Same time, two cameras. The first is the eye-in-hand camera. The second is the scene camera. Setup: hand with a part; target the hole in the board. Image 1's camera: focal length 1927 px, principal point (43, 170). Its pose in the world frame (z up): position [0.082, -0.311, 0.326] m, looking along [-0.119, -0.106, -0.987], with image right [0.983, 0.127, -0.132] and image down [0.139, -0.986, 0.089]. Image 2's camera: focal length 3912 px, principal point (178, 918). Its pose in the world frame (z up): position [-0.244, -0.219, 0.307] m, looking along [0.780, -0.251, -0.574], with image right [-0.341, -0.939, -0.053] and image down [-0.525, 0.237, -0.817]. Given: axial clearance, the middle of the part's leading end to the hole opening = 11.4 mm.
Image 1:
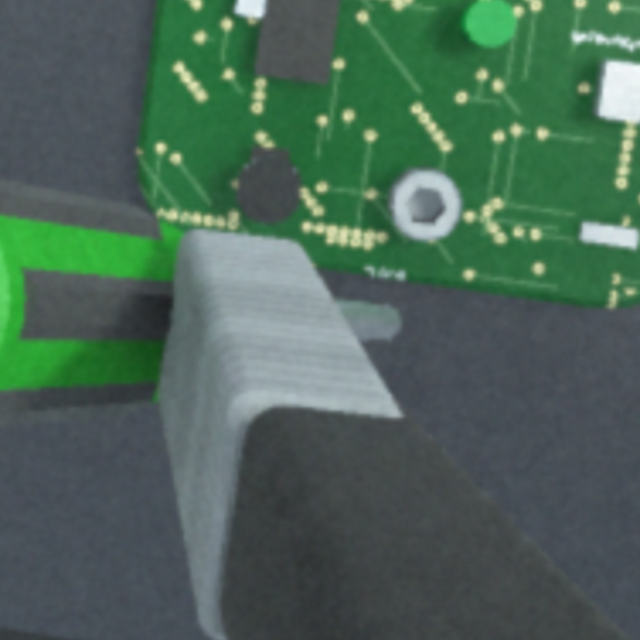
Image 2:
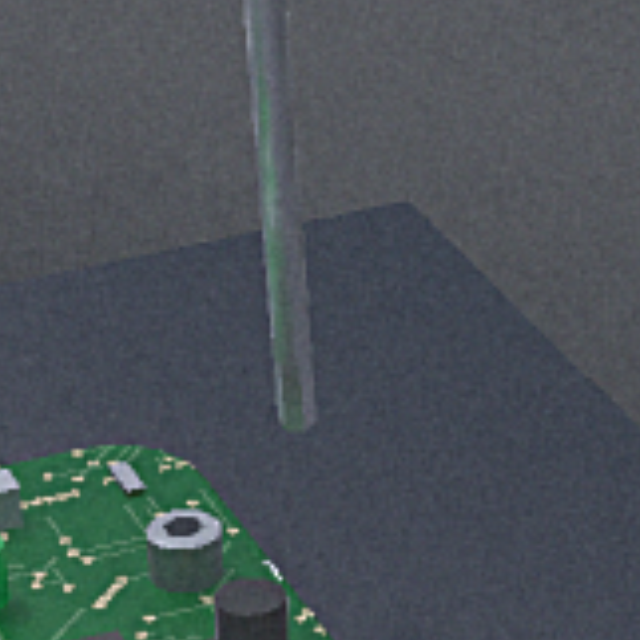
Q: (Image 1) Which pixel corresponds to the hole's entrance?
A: (425, 205)

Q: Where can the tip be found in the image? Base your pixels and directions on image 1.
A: (384, 322)

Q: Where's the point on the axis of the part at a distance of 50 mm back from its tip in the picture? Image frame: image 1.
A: (255, 316)

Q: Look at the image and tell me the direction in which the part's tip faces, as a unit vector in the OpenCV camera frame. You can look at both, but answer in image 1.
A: [0.38, 0.08, 0.92]

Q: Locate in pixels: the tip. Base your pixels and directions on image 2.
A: (297, 420)

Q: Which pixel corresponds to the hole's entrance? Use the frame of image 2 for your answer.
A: (183, 526)

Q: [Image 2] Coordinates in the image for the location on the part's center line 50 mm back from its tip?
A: (268, 46)

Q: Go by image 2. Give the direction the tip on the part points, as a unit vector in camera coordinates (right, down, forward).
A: [0.08, 0.60, 0.80]

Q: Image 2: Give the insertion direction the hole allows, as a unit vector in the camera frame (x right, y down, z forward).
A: [0.05, 0.82, 0.57]

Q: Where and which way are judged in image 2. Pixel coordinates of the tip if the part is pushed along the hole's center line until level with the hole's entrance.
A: (301, 517)

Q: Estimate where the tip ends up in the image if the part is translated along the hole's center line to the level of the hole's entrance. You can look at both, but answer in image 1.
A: (380, 305)

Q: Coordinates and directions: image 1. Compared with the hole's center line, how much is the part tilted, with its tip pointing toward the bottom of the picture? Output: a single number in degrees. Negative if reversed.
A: +9

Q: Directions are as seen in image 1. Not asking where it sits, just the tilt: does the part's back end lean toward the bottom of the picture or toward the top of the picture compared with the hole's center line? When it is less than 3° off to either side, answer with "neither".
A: up

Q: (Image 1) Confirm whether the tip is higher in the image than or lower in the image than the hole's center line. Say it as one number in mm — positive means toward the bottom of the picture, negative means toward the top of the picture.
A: +11

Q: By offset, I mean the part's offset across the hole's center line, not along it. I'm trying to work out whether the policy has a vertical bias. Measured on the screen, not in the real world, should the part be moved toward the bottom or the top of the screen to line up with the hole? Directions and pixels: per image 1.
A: Top

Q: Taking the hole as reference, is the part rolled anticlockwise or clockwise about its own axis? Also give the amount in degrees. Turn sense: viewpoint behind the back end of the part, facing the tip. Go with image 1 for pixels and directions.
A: 0°

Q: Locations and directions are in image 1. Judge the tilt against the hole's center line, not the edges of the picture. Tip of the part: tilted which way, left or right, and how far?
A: 15° to the right

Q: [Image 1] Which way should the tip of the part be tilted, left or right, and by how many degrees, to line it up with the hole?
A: Left, 15 degrees

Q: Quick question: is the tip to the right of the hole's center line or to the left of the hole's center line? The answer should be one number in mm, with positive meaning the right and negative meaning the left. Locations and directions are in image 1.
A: -5

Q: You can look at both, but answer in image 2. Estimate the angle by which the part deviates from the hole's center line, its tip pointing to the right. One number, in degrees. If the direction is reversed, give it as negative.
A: +2

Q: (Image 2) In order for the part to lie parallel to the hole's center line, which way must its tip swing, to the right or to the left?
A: left
